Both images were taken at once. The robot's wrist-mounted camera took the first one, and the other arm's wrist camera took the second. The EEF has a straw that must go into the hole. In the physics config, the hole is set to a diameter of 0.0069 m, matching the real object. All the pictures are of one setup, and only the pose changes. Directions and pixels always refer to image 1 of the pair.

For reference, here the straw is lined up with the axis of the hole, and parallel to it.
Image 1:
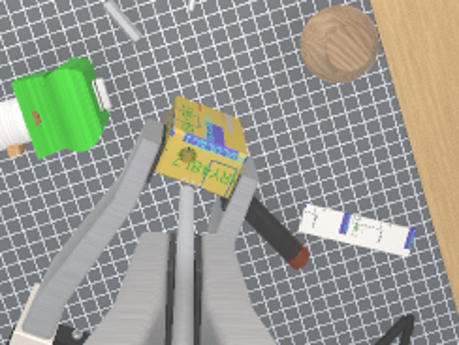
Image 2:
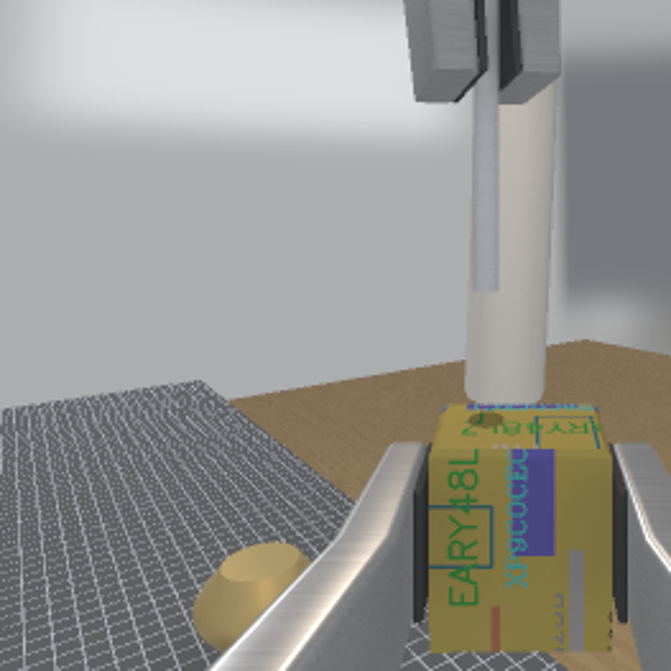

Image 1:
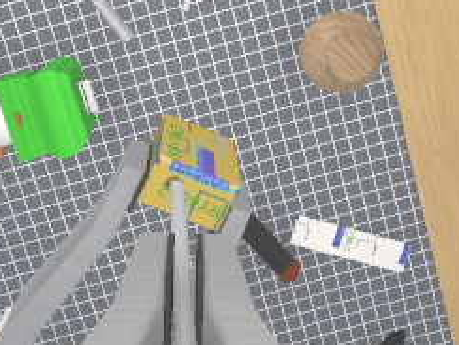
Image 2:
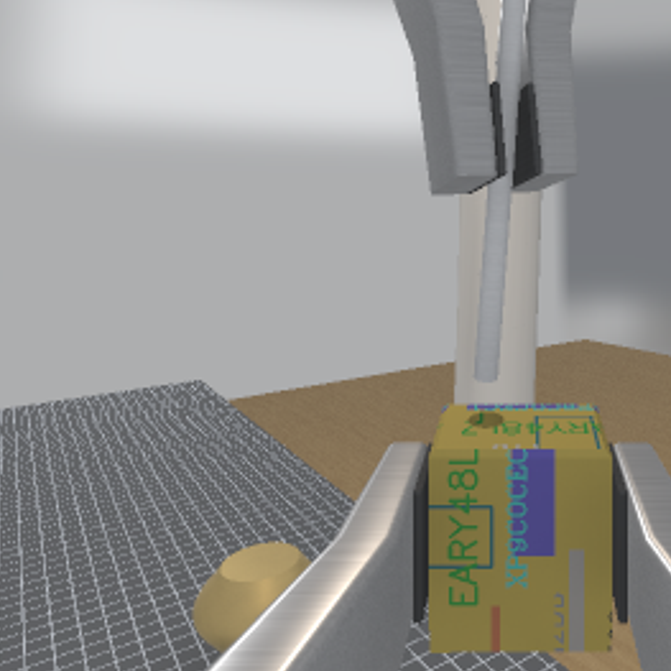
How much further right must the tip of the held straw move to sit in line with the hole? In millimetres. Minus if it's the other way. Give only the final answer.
-1.0
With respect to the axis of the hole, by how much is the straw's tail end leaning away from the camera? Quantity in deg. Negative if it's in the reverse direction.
1.2
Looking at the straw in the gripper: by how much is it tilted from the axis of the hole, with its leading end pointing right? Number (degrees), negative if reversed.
-4.1
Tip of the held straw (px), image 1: [177, 186]
